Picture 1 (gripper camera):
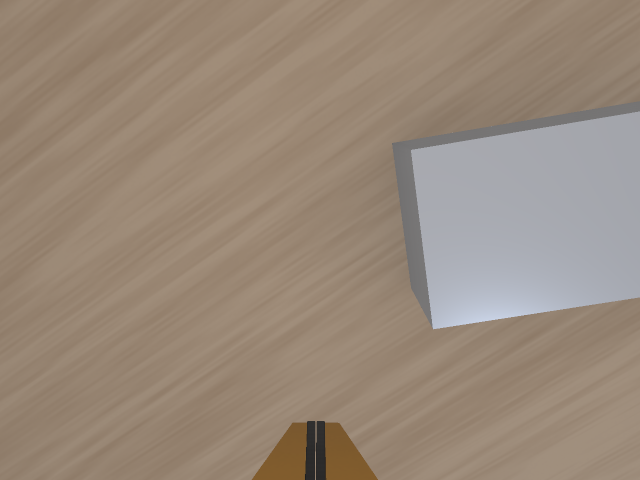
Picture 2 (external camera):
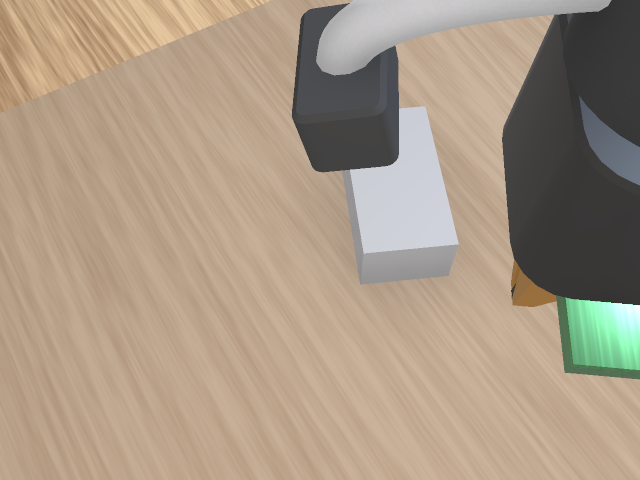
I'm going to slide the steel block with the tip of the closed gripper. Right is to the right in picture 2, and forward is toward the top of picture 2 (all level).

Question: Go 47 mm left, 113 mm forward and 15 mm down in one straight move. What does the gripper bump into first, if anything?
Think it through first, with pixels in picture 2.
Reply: Path of the gripper's tip: [521, 295] to [387, 102]
Height above the table: 36 mm to 21 mm
After 61 mm, a finger hits the steel block at [445, 191].
Answer: The steel block
